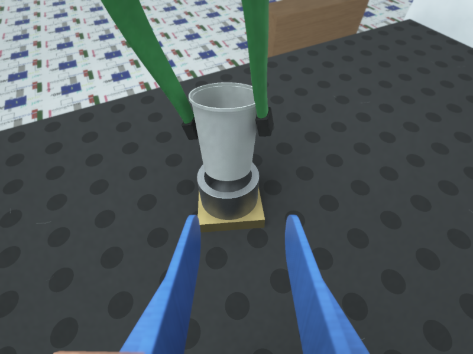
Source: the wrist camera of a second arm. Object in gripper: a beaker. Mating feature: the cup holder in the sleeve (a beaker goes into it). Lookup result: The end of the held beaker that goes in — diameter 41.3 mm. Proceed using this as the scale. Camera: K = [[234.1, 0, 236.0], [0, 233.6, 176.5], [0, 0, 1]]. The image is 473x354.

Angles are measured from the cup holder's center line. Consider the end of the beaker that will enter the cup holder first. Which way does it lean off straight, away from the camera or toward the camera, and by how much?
Toward the camera, 6.2°
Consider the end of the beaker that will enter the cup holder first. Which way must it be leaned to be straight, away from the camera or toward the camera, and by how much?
Away from the camera, 6.2°
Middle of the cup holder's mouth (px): [228, 174]
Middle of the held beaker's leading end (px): [227, 166]
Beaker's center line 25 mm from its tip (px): [227, 141]
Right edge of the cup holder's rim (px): [251, 172]
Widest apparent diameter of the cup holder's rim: 48 px
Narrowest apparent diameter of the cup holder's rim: 33 px
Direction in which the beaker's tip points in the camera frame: [0.00, 0.78, 0.63]
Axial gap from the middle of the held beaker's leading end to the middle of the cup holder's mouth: 9.7 mm
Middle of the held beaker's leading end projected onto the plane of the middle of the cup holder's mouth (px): [228, 173]
